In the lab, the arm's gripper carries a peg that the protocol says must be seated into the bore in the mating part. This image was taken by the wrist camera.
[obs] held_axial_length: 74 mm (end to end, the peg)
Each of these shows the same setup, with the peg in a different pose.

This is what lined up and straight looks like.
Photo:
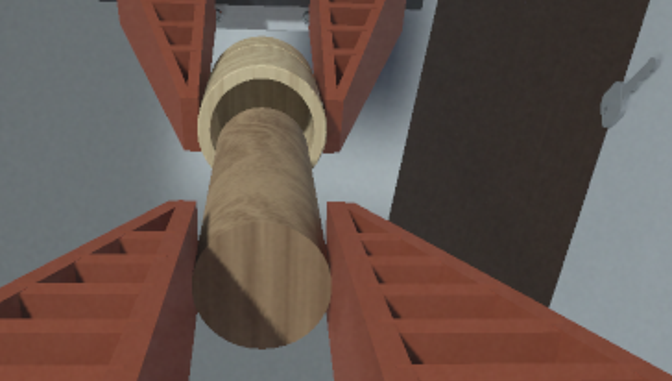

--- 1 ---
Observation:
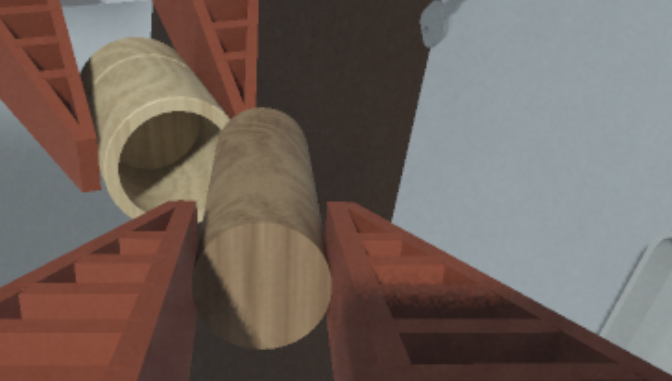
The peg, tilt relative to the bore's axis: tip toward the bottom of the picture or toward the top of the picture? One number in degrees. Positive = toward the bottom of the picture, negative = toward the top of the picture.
9
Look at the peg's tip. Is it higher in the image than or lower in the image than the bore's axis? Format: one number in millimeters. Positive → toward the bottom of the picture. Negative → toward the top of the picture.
-1.8
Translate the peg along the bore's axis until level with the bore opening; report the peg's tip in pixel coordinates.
(256, 146)

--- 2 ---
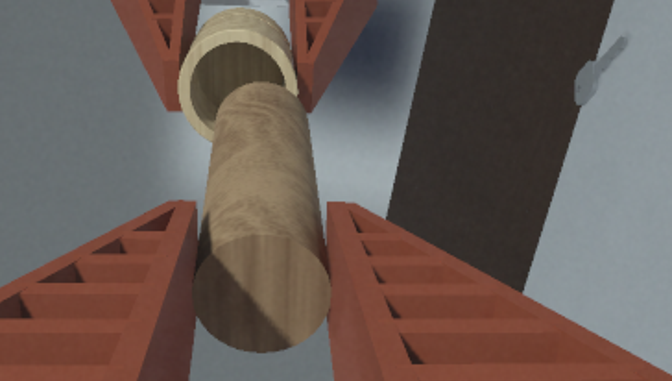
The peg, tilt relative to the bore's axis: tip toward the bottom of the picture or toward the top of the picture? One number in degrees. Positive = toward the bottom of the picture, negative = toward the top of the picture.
-6
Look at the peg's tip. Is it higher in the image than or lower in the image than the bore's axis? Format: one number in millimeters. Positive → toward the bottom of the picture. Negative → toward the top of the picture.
-0.9
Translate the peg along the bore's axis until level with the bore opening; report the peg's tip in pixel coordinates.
(262, 88)

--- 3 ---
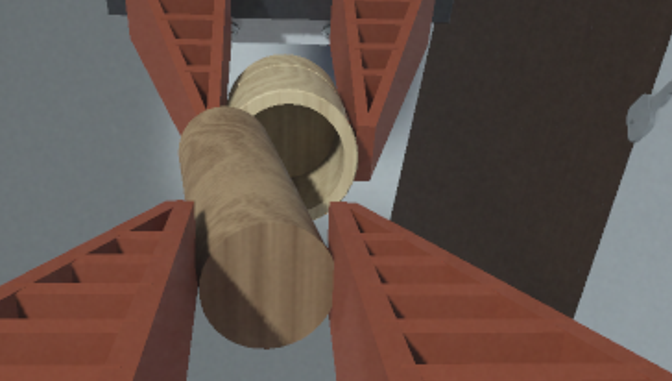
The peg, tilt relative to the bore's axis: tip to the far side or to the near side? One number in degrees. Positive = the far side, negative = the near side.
0
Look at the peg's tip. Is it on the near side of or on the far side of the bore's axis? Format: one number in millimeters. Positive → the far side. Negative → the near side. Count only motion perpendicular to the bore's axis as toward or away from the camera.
-1.7
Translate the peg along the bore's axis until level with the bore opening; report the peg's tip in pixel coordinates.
(225, 150)

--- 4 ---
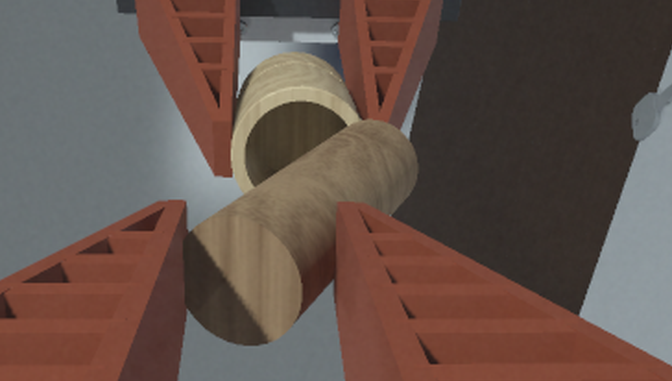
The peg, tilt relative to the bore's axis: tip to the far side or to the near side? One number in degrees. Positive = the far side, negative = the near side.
9
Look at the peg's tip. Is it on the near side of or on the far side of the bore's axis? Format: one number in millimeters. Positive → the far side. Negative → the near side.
4.8
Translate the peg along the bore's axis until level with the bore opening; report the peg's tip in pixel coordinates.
(369, 157)

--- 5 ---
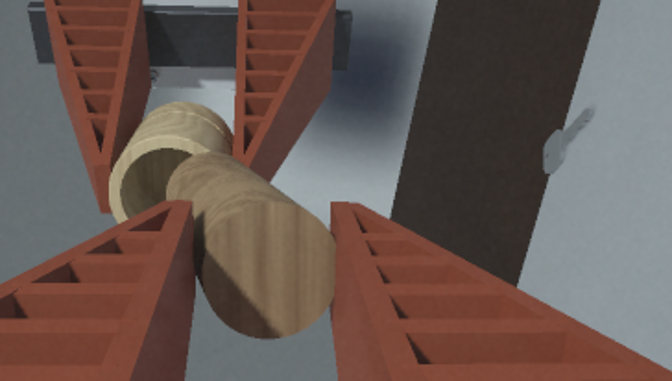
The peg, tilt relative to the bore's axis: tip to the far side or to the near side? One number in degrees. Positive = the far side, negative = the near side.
11
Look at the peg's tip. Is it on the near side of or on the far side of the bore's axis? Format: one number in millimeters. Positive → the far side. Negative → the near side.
-11.9
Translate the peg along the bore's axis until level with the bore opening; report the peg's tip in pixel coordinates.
(217, 166)

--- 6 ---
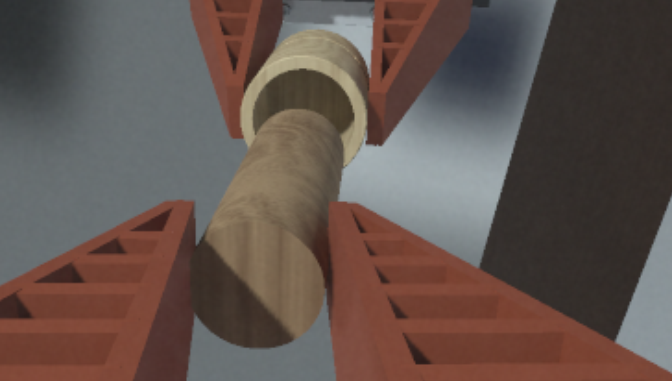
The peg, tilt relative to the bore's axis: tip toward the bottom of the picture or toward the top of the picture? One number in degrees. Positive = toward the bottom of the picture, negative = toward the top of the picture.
0
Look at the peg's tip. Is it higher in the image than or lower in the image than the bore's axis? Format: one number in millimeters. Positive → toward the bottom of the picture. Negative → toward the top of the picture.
1.8
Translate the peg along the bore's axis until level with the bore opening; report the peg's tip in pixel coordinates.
(307, 127)

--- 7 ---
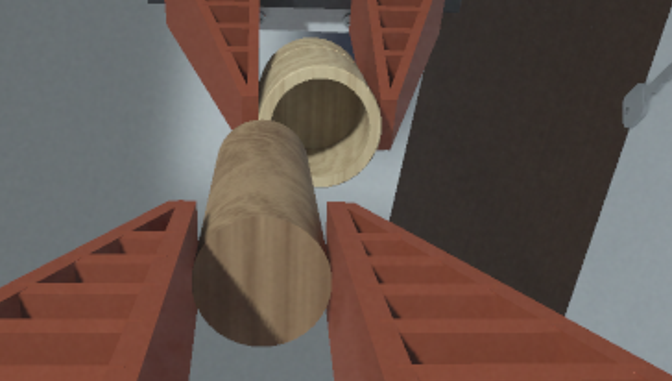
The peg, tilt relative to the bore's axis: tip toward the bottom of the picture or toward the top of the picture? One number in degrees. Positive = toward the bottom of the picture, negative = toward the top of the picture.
3
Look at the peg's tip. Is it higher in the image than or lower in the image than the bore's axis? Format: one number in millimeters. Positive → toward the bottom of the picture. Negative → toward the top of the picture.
1.0
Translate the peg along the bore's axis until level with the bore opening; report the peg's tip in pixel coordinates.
(262, 133)
